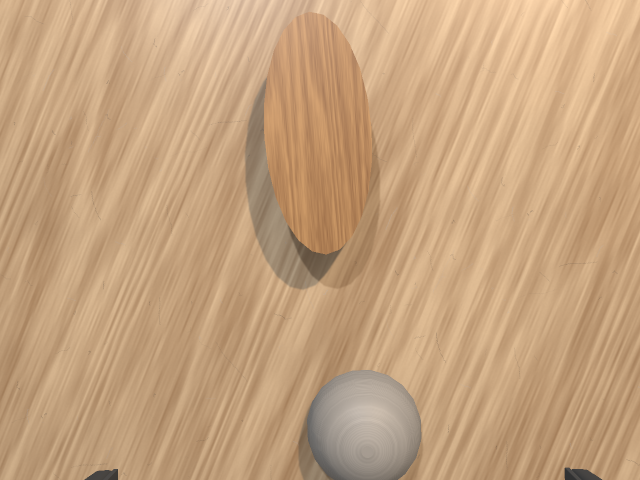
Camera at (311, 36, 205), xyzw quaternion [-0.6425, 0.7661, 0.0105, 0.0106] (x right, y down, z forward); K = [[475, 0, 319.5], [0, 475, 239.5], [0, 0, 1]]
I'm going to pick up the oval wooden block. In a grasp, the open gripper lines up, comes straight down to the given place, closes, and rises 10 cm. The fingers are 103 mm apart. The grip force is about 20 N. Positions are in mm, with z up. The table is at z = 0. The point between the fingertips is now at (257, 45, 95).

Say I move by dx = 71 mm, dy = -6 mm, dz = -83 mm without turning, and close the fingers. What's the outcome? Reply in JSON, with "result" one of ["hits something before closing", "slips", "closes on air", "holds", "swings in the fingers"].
{"result": "holds"}

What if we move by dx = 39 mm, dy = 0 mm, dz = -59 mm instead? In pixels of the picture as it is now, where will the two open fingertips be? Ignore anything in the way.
(173, 287) and (464, 283)

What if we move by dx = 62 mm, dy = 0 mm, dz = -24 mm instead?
(119, 220) and (483, 213)
